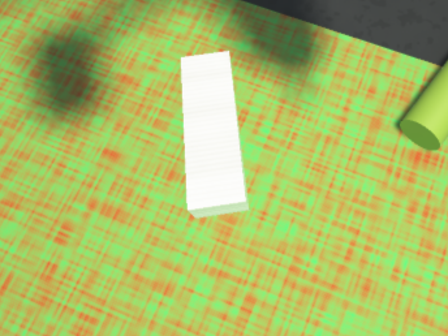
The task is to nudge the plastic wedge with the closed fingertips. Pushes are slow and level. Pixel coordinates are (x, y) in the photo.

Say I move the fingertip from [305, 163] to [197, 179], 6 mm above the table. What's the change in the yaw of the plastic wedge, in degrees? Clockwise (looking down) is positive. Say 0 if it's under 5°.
36
